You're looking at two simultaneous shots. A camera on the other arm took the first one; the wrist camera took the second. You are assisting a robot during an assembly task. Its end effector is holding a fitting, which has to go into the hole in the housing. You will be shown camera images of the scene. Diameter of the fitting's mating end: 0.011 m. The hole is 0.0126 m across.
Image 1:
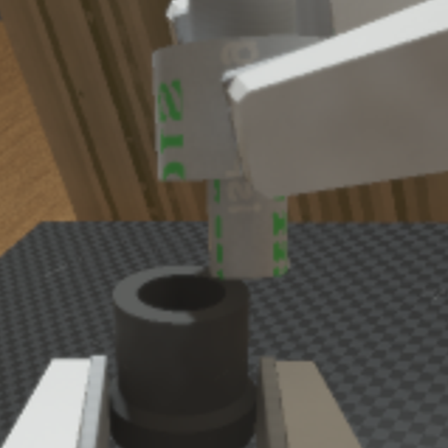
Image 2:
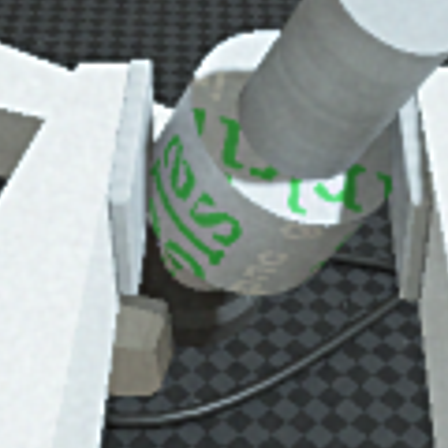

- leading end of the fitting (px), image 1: [249, 273]
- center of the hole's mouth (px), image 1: [181, 292]
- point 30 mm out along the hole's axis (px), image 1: [179, 72]
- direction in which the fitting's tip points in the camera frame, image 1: [0.05, 0.97, 0.22]
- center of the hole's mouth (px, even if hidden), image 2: [199, 193]
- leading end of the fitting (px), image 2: [199, 252]
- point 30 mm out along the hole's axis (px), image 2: [217, 46]
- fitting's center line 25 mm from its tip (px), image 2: [278, 149]
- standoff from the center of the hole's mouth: 1.7 mm
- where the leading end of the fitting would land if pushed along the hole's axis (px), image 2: [198, 258]
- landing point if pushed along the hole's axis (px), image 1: [248, 284]
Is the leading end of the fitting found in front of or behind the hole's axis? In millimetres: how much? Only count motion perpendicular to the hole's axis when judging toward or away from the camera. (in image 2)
9.9 mm in front
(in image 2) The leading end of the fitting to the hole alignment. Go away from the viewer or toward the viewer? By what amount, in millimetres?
9.9 mm away
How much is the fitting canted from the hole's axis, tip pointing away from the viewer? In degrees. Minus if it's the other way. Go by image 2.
1
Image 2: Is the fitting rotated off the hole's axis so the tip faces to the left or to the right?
left
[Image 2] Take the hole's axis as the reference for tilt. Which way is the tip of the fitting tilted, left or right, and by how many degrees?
Left, 17 degrees
